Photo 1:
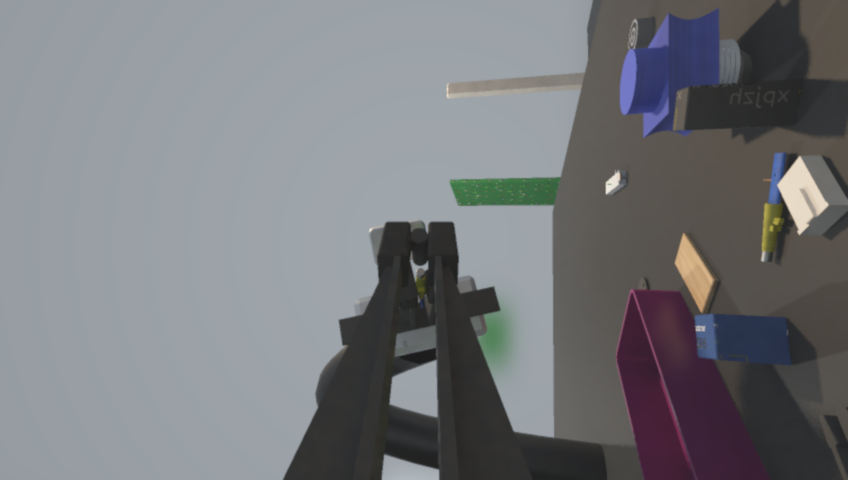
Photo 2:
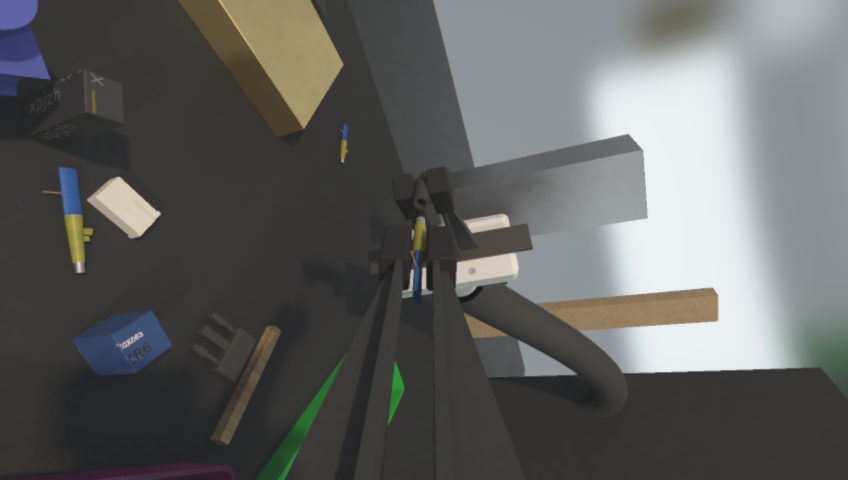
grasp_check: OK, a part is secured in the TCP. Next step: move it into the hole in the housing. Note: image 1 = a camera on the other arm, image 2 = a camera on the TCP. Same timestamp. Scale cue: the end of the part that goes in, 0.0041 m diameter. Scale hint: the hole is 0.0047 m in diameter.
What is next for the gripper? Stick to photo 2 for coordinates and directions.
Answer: It's lined up and straight, so guide it straight in.

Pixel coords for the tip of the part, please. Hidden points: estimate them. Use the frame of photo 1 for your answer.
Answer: [420, 271]

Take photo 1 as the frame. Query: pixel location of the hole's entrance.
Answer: [420, 258]

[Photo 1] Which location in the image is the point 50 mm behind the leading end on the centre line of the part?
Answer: [422, 300]

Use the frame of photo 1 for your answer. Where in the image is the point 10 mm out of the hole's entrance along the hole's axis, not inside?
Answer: [420, 266]

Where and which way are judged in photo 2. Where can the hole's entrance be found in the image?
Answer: [421, 203]

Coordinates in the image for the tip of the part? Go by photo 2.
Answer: [420, 220]

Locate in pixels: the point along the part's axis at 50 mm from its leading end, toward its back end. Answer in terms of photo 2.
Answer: [417, 291]

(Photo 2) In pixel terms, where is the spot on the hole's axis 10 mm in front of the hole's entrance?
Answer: [420, 212]

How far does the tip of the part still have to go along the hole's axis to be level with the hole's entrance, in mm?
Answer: 17 mm

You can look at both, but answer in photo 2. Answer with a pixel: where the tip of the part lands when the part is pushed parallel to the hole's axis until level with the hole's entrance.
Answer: [421, 202]

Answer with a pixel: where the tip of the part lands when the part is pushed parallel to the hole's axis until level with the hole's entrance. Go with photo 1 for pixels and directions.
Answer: [419, 258]
